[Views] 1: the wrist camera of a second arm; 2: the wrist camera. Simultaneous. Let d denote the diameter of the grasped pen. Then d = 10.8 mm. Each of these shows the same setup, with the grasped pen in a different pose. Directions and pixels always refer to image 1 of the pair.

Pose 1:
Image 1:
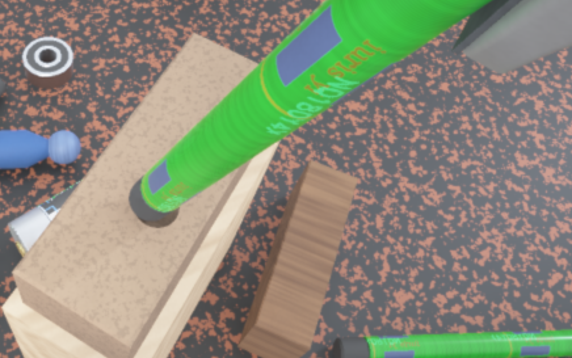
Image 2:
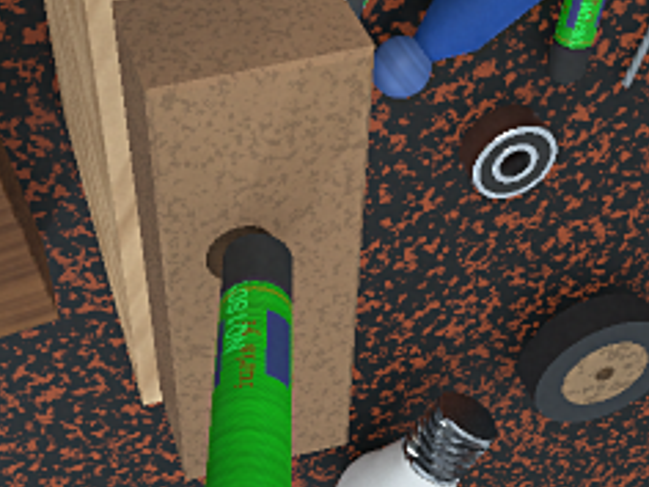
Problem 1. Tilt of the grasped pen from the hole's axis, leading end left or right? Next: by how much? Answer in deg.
Left, 14.2 deg
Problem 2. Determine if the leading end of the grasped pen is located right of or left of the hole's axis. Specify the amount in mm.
Left, 2.2 mm
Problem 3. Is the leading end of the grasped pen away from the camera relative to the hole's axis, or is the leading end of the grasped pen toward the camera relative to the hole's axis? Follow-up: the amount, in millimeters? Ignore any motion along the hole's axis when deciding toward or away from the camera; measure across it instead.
Away, 0.5 mm
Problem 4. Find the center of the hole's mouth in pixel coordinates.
[156, 207]

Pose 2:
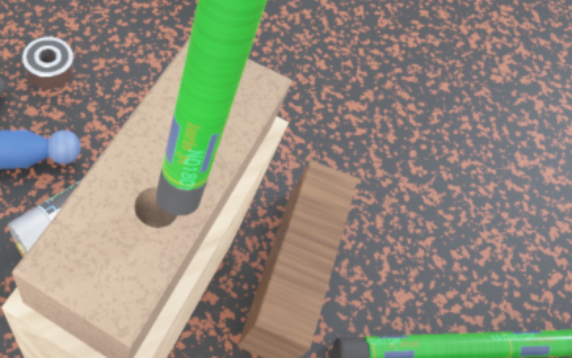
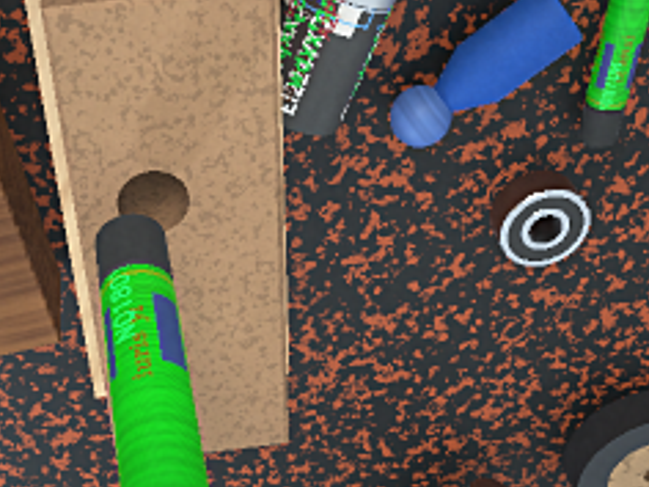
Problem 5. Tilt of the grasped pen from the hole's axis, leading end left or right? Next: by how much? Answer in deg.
Left, 1.1 deg
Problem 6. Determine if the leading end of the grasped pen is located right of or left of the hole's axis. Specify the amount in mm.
Right, 4.6 mm
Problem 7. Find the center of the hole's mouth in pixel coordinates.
[156, 207]
